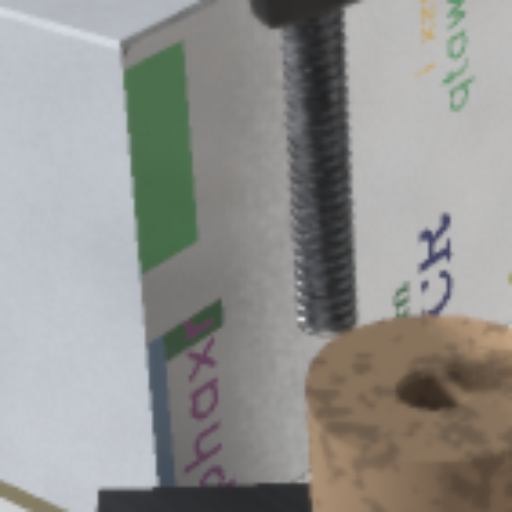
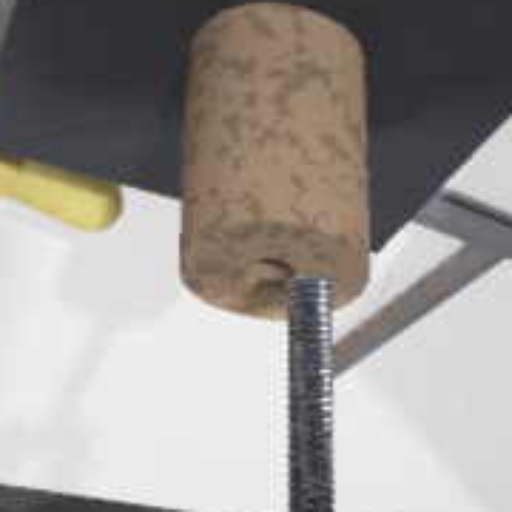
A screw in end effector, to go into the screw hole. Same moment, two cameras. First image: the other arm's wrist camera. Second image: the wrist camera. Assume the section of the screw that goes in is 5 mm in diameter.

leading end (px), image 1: (327, 322)
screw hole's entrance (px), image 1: (434, 389)
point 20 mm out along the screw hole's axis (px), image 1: (427, 168)
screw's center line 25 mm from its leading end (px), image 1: (313, 38)
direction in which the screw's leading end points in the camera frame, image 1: [0.08, 0.91, 0.40]
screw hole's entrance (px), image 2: (268, 273)
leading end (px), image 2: (309, 284)
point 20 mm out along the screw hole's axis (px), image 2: (267, 429)
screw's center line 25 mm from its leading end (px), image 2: (311, 498)
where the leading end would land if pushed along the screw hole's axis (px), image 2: (309, 239)
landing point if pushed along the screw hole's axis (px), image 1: (330, 385)

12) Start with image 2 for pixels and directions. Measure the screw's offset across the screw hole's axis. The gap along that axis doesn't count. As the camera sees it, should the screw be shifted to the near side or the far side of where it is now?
the far side

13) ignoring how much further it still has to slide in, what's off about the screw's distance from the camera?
it's too close
